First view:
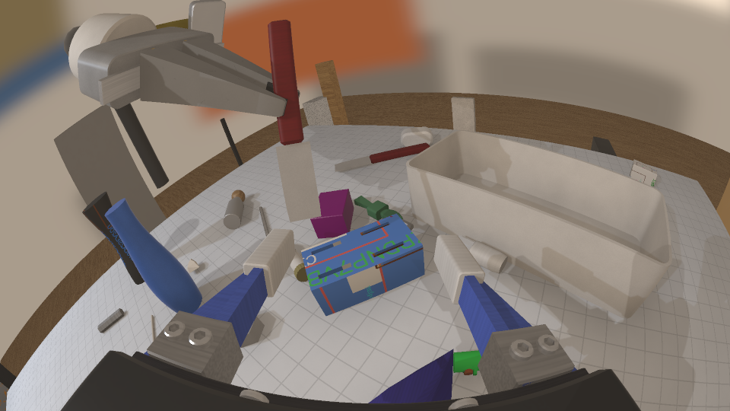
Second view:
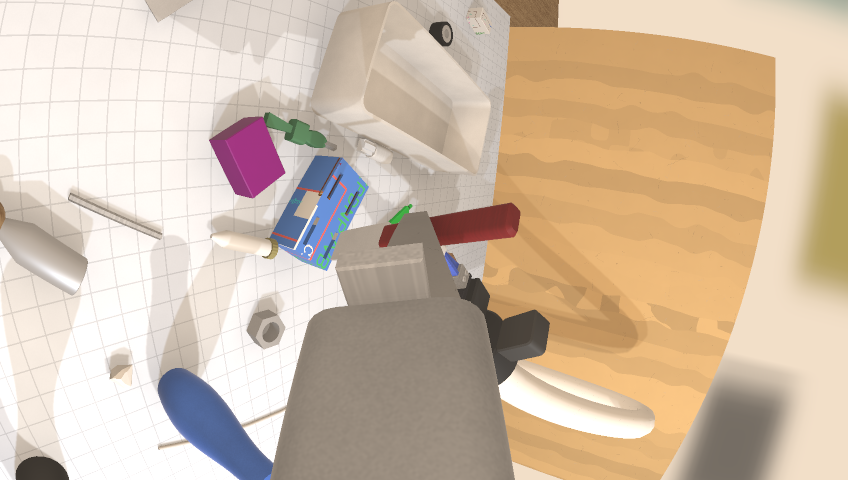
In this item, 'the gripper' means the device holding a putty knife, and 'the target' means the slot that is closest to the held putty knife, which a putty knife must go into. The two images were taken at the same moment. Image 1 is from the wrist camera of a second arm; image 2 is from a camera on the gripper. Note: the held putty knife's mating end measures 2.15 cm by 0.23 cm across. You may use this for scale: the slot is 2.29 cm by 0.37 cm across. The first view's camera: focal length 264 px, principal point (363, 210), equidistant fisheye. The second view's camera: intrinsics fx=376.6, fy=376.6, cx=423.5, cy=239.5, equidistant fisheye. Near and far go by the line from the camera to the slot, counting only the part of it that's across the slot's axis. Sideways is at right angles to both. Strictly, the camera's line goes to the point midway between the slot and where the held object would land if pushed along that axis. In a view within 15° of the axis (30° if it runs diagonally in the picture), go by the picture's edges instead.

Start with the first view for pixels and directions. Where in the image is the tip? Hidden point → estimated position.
(305, 219)
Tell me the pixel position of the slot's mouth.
(326, 247)
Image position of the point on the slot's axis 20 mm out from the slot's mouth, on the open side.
(317, 226)
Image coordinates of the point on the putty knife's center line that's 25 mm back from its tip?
(298, 181)
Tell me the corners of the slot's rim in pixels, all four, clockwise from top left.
(311, 251), (340, 240), (341, 243), (311, 255)
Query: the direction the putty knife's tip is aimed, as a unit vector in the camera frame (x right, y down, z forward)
[0.13, 0.96, 0.26]
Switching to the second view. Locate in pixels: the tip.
(336, 246)
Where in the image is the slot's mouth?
(311, 230)
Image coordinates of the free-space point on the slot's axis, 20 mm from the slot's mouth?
(330, 236)
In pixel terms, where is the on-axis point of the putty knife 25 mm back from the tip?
(359, 242)
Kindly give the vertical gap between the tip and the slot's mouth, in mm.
29.2
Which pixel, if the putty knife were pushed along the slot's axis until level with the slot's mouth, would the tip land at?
(308, 237)
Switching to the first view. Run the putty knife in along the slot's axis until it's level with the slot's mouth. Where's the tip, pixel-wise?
(319, 250)
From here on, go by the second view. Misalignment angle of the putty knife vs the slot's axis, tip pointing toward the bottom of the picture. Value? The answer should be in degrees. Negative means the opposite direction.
14
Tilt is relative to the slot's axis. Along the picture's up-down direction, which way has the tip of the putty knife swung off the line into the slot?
Downward
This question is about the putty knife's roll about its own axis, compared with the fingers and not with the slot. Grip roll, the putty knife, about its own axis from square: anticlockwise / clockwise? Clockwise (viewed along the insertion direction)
Anticlockwise
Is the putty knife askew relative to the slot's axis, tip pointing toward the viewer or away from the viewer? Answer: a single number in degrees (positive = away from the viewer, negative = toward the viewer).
15
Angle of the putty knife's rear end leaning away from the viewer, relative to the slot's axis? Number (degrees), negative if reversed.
-15
